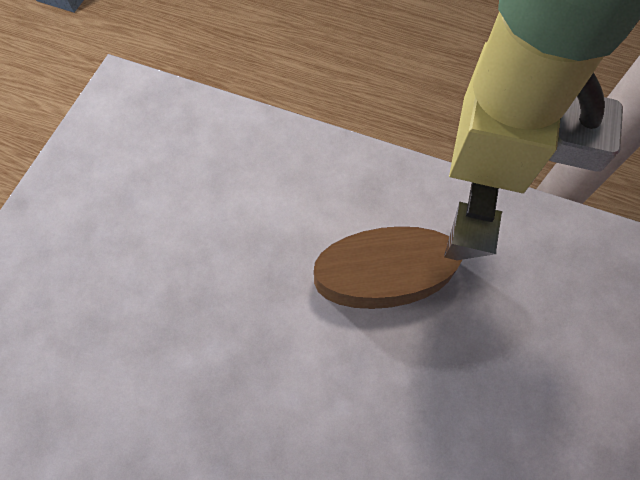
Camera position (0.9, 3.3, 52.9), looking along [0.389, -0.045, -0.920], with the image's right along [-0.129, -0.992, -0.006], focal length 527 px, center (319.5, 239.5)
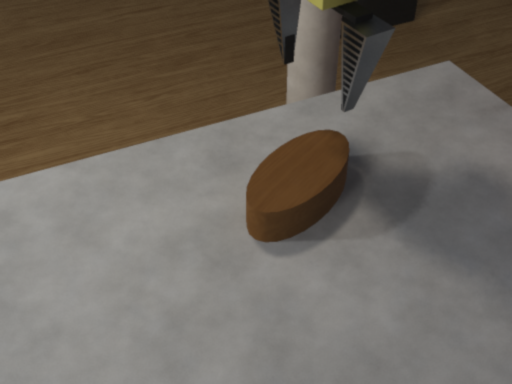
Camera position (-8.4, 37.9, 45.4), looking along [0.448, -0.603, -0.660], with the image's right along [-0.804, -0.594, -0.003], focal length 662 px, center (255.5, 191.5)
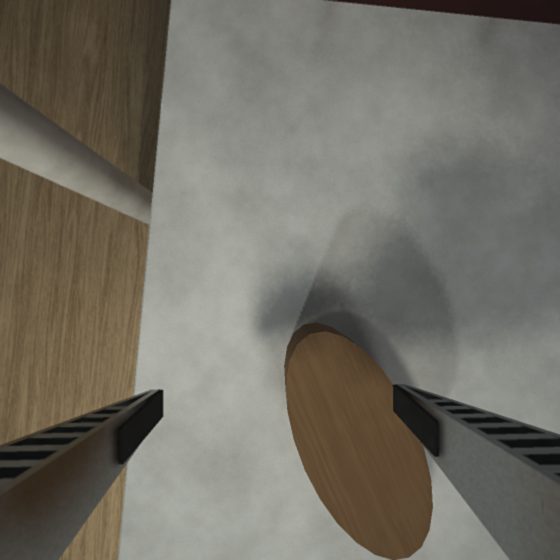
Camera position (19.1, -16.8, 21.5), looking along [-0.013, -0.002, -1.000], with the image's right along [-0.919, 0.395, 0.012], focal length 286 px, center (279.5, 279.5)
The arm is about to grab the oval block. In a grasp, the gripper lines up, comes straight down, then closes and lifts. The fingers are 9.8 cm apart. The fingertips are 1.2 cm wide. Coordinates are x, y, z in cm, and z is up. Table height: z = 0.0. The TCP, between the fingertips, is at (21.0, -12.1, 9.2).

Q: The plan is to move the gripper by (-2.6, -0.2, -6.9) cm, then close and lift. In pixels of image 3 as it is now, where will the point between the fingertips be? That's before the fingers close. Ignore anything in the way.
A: (312, 340)

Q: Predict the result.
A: It slips out as the fingers close.
